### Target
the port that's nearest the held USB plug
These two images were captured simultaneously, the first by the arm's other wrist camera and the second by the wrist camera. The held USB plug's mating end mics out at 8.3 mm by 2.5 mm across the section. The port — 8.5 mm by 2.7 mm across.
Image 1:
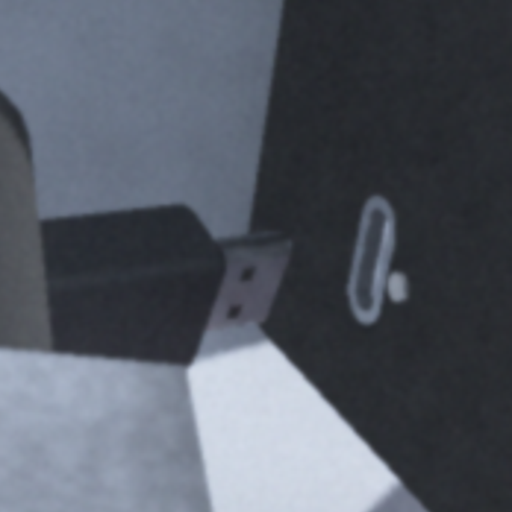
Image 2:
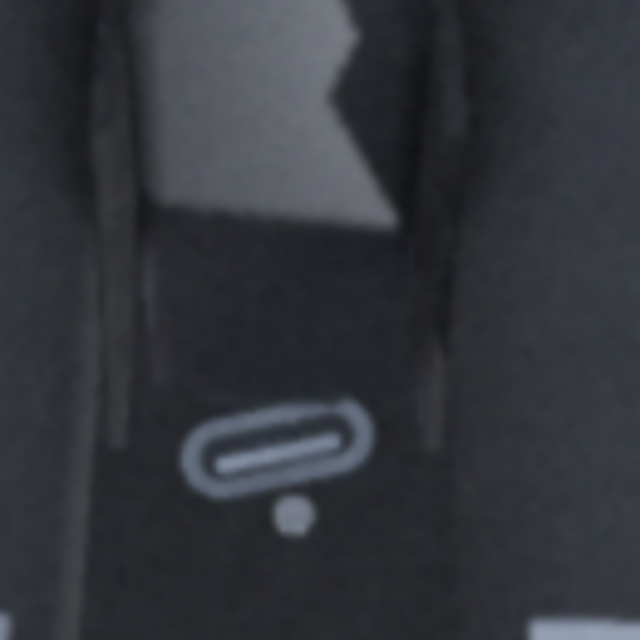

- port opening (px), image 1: (371, 260)
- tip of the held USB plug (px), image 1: (272, 277)
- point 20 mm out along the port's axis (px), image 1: (125, 291)
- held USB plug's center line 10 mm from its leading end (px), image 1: (151, 293)
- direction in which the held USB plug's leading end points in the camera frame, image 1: [0.94, -0.14, 0.32]
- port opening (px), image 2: (277, 446)
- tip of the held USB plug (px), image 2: (273, 385)
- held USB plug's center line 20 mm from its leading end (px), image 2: (276, 210)
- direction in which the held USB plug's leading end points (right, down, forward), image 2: [-0.03, 0.45, 0.89]
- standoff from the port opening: 8.6 mm
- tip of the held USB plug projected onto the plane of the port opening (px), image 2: (280, 456)
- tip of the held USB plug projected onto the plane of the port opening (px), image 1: (375, 264)
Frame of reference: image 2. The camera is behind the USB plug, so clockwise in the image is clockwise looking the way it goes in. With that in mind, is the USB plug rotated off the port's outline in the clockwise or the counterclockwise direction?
It's rotated off in the clockwise direction.
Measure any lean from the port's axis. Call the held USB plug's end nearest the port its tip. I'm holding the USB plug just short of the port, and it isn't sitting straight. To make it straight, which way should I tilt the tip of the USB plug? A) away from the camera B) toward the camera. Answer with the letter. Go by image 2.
B
